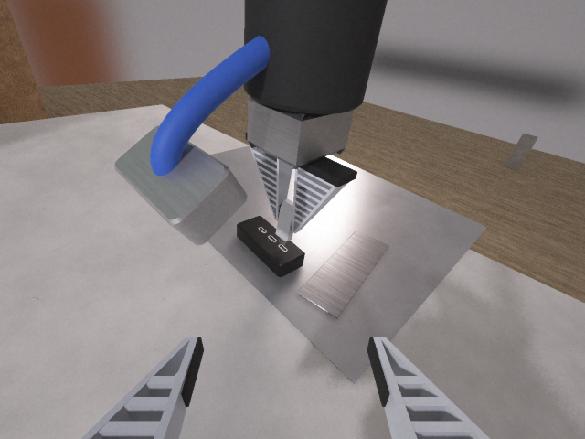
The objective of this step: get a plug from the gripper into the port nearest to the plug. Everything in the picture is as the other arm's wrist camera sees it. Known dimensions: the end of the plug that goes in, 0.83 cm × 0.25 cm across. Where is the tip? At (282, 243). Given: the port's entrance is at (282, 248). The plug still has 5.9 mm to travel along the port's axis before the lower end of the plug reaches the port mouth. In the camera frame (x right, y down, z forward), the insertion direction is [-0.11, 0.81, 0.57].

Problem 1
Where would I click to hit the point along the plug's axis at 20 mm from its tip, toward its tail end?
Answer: (286, 224)
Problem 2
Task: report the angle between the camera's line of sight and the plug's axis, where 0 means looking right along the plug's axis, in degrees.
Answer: 55
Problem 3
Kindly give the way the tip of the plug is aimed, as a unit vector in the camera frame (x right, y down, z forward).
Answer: [-0.17, 0.85, 0.51]
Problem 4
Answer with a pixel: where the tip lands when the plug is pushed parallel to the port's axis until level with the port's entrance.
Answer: (281, 248)
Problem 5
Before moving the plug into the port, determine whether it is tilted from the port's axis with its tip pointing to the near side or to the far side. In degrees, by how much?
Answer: 5° to the near side
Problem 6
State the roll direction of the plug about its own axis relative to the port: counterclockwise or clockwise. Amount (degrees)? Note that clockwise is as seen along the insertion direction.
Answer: Unclear from this view: probably between 26° clockwise and 13° counterclockwise. I'd look again from closer, or from another side.
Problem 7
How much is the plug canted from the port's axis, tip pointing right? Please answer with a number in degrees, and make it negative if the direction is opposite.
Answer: -3
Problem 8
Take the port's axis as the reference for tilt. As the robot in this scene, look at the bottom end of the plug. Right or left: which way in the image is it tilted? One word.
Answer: left
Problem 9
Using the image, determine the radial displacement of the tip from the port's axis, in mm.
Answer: 1
